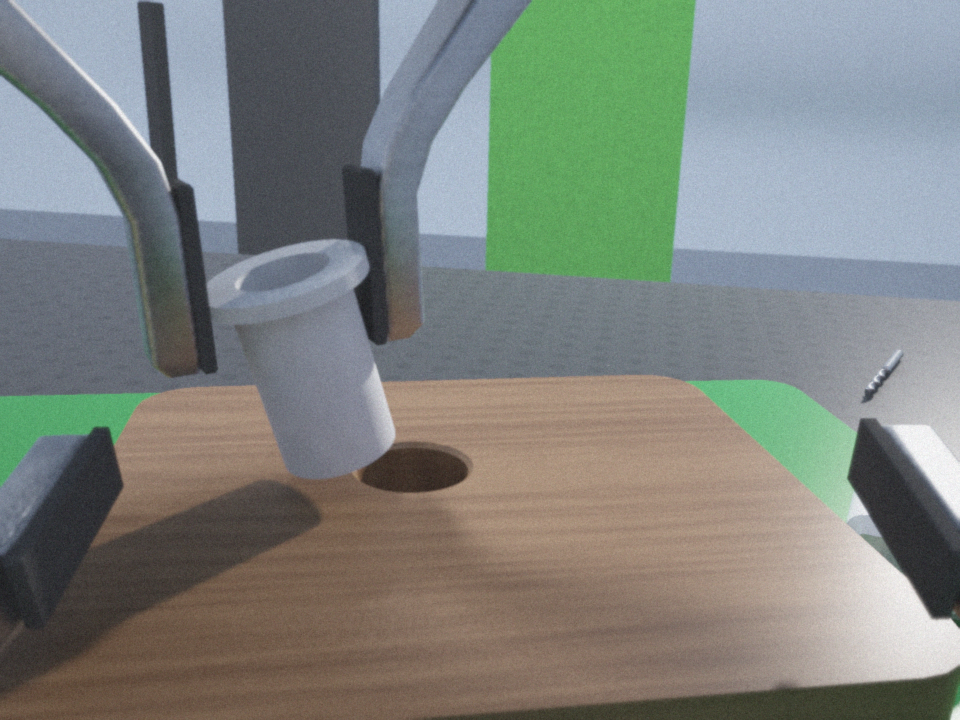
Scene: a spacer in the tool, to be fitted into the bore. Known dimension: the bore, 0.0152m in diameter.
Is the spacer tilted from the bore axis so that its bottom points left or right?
Right
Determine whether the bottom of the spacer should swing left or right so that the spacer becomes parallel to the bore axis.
Left
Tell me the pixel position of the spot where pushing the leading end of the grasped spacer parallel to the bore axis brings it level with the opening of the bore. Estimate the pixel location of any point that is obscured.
(340, 475)
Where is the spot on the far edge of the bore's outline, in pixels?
(410, 443)
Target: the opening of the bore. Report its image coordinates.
(412, 465)
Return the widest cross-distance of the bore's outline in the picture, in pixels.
112 px
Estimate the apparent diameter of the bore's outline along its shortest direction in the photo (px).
47 px
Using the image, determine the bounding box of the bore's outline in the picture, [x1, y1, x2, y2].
[356, 443, 468, 490]
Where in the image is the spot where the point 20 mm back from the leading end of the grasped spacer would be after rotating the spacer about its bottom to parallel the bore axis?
(335, 296)
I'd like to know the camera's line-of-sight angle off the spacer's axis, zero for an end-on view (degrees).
62°
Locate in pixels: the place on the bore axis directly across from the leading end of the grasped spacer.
(412, 436)
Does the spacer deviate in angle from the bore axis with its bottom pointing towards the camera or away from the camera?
Away
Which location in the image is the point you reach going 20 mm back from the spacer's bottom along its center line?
(294, 307)
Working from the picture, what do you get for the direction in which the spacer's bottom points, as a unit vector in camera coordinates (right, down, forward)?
[0.21, 0.87, 0.44]
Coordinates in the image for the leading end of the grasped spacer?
(339, 445)
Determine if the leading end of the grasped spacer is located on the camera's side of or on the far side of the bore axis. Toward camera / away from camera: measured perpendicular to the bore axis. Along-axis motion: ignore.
Camera's side
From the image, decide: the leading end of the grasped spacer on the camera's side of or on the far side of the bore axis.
Camera's side
